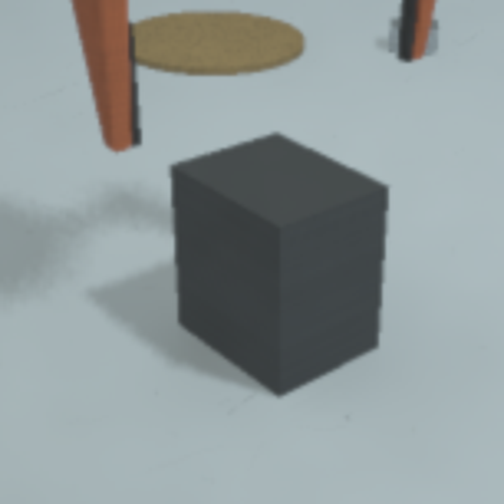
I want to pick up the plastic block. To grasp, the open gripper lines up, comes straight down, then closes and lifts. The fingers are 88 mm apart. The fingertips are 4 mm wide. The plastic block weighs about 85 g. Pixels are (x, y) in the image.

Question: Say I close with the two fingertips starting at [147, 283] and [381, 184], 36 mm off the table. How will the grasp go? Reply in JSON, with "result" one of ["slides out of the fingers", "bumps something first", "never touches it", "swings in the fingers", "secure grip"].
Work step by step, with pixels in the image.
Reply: Way in: clear.
The fingers overlap it by 16 mm from their tips.
Width at the pads: 37 mm
Once gripped, the pads press on it head-on.
Weight: about 85 g
Center of mass: [277, 259], 1 mm horizontally from the middle of where it's gripped
The pads can hold that.
Answer: {"result": "secure grip"}
